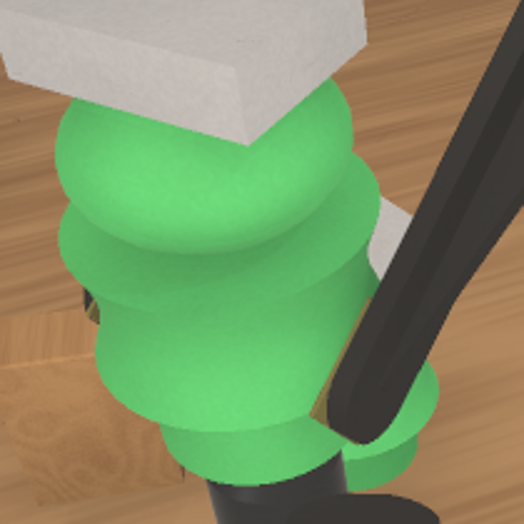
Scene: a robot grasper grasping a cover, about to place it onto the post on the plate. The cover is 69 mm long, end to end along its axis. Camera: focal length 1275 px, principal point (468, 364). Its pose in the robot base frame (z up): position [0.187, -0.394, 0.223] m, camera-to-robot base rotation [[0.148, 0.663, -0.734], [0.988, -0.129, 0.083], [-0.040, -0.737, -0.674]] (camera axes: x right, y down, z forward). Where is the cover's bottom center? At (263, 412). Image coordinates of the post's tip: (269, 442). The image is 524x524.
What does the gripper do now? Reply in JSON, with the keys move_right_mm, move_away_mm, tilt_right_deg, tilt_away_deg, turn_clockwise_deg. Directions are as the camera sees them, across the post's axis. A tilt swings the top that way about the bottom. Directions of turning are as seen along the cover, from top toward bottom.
{"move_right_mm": 0.0, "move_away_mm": 0.1, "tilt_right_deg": 0, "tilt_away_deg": 0, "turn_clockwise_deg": 0}

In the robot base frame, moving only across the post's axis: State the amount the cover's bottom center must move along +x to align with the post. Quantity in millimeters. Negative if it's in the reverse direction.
-0.1

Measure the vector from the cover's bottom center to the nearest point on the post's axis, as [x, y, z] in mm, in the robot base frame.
[-0.1, 0.0, 0.0]

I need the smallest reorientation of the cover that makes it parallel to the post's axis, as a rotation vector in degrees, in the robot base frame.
[0, 0, 0]

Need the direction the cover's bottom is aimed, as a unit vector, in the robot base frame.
[0.00, 0.00, -1.00]
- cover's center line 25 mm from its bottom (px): (236, 284)
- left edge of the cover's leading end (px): (162, 433)
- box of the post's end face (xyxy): [212, 402, 326, 484]
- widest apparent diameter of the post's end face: 115 px
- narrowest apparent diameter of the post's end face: 80 px
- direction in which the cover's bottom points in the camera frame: [0.04, 0.74, 0.67]

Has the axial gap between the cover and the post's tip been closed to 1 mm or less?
no
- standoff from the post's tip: 6.8 mm
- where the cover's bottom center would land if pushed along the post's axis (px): (269, 443)
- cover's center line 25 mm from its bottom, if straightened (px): (236, 284)
